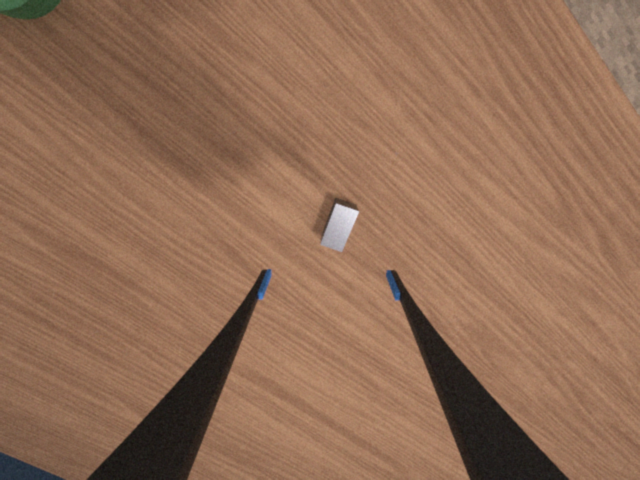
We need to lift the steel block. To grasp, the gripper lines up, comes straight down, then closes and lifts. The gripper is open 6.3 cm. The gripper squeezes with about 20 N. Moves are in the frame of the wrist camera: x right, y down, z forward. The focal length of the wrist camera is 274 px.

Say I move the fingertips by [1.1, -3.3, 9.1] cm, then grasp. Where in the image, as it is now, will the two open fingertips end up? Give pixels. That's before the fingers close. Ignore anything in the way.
[302, 223] and [373, 223]

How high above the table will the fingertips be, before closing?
0.9 cm

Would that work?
Yes.
